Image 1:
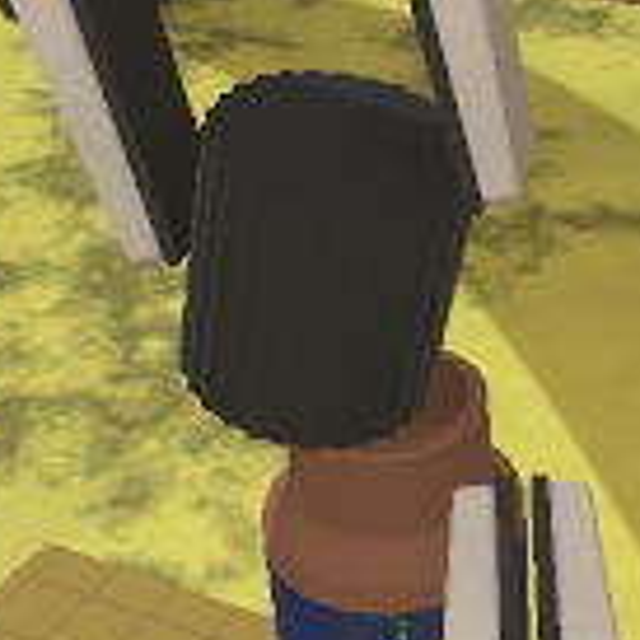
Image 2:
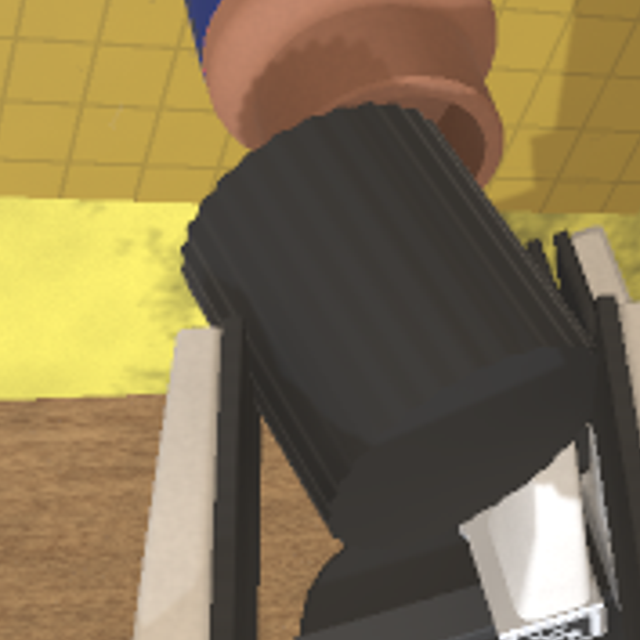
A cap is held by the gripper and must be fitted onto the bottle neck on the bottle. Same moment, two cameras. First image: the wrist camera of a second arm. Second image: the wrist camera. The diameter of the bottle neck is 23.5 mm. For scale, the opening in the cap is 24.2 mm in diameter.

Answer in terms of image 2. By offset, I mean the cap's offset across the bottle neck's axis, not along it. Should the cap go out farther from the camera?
Yes
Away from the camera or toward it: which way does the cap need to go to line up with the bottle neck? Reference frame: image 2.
away
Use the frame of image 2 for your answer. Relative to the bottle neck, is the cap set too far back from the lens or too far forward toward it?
Too far forward toward the lens, 2 mm.
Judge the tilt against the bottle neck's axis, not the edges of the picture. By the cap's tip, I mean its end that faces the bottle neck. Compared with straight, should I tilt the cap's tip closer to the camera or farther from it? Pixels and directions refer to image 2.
Farther from the camera.
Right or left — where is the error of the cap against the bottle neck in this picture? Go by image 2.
Left
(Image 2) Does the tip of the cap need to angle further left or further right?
Further right
